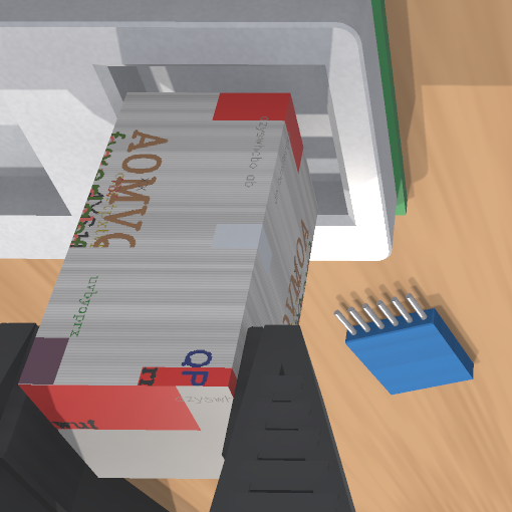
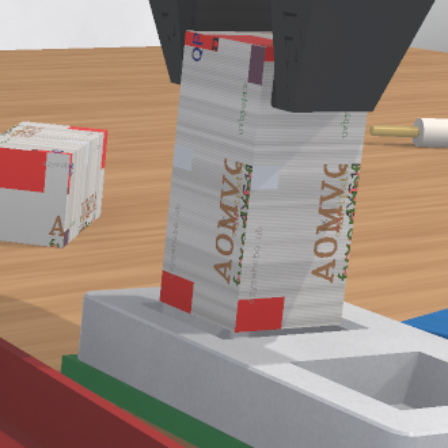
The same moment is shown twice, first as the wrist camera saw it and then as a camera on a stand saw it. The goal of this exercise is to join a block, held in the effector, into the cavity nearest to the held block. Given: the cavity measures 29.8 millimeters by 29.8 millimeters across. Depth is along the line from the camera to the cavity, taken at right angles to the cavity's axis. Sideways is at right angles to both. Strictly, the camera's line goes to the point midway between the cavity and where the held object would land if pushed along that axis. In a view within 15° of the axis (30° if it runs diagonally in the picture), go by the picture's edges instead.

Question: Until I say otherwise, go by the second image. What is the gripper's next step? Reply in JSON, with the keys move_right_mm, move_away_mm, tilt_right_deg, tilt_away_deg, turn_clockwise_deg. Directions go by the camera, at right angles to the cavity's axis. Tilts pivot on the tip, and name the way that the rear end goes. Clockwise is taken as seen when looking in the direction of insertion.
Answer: {"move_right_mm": -0.9, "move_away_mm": 0.9, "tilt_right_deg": 0, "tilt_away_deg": 0, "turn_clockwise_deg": 0}
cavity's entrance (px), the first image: [237, 153]
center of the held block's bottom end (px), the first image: [229, 154]
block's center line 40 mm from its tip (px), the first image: [173, 373]
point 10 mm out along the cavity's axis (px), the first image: [225, 200]
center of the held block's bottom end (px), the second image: [248, 312]
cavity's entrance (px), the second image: [243, 311]
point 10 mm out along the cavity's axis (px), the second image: [249, 258]
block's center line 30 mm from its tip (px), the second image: [267, 148]
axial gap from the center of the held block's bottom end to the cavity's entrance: 0.1 mm
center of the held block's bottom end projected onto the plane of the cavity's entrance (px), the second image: [248, 313]
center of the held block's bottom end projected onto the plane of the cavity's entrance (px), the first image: [229, 154]
